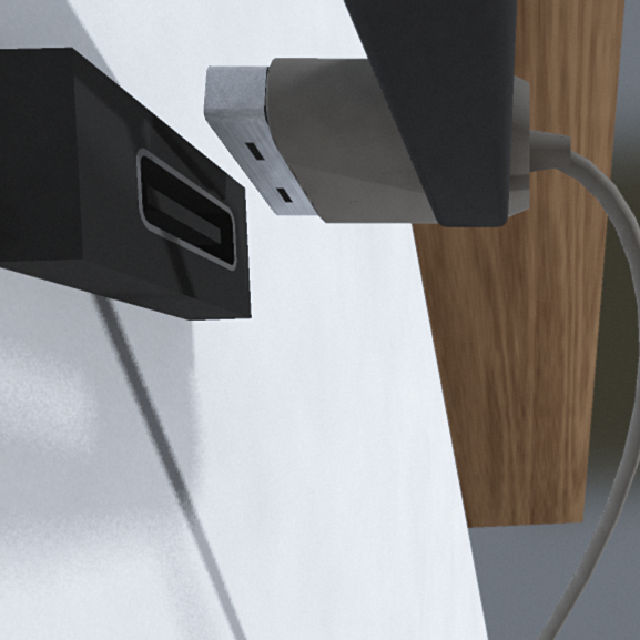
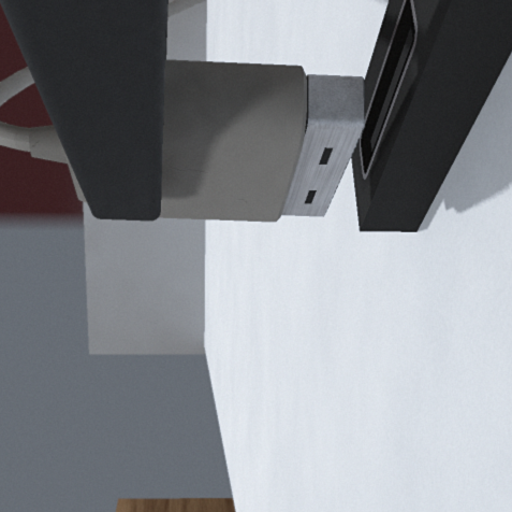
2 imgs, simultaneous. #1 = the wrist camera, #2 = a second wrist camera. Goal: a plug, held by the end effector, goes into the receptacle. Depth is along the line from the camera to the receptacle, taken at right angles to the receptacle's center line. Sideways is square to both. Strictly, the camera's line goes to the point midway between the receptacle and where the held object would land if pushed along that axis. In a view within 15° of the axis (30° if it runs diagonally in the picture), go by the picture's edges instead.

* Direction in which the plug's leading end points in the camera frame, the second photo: [1.00, 0.03, 0.03]
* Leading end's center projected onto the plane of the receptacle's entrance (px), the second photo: (388, 155)
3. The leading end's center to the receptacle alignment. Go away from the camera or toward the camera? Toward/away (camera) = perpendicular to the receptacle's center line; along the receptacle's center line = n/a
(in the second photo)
Away
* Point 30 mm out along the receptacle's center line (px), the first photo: (404, 210)
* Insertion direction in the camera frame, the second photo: [1.00, 0.00, 0.04]
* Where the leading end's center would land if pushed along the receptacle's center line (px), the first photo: (195, 151)
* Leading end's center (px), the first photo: (246, 149)
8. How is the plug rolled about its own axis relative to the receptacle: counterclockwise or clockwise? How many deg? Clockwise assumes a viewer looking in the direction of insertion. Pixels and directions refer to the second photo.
Clockwise, 11°
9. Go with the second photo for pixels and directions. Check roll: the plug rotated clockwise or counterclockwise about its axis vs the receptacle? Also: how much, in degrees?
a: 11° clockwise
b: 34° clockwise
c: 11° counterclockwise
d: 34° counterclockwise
a
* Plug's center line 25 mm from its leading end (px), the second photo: (178, 148)
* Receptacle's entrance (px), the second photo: (384, 94)
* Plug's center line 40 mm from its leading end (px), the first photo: (521, 151)
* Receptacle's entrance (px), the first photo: (193, 217)
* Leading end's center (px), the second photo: (341, 155)
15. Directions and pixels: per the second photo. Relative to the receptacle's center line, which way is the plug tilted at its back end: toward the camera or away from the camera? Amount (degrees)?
Away, 1°
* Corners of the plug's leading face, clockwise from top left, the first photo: (206, 61), (279, 174), (277, 218), (201, 117)
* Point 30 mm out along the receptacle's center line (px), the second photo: (192, 92)
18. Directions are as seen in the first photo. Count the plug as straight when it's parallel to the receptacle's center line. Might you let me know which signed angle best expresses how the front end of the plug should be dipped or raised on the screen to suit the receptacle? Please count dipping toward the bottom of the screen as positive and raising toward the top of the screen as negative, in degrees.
+2°
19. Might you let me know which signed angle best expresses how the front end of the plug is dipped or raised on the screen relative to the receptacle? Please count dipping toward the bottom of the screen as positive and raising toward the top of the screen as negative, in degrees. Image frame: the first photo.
-2°
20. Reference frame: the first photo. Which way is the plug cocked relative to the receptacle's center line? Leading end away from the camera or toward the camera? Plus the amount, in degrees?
Away, 1°
